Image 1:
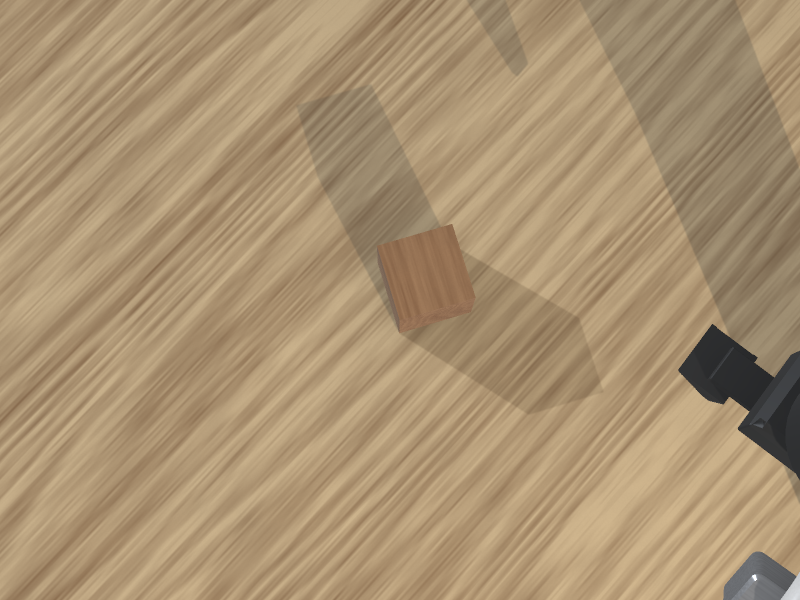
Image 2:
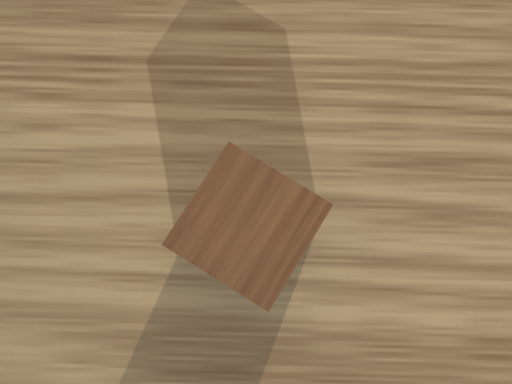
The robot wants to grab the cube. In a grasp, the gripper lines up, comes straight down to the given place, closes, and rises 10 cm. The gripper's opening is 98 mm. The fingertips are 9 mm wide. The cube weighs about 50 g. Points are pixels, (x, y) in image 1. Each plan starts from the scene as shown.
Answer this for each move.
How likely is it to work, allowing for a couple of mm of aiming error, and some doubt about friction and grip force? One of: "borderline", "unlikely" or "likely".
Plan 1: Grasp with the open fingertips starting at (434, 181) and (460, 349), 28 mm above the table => likely
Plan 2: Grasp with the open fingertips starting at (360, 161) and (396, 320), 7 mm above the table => unlikely
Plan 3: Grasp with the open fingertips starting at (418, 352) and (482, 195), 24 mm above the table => borderline
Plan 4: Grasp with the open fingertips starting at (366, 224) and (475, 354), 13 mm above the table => likely
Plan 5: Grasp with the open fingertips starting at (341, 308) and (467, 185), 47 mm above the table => unlikely
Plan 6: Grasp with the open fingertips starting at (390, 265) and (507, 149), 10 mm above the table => unlikely
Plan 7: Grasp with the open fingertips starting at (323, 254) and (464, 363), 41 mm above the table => unlikely
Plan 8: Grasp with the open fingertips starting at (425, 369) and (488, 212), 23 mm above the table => unlikely
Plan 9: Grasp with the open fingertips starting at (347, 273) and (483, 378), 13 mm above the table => unlikely
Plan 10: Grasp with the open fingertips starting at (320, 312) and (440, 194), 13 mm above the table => unlikely
